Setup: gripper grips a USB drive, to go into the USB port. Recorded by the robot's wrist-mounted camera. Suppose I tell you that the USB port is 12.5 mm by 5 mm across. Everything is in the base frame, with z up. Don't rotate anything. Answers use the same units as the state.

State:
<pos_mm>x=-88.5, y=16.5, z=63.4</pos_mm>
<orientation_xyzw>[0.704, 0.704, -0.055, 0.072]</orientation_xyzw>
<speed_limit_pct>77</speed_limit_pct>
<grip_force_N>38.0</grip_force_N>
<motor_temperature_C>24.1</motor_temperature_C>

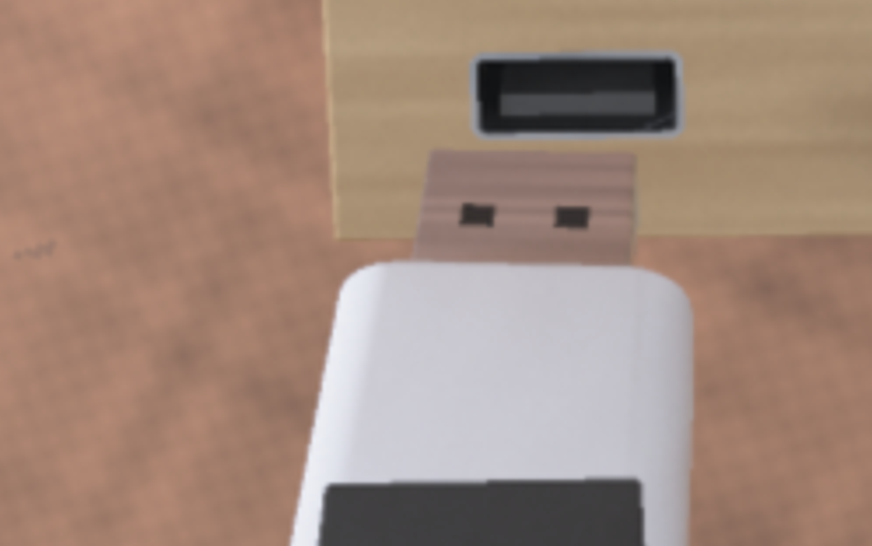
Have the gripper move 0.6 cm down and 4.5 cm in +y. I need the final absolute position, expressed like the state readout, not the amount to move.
x=-88.5, y=61.5, z=57.4
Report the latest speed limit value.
77%
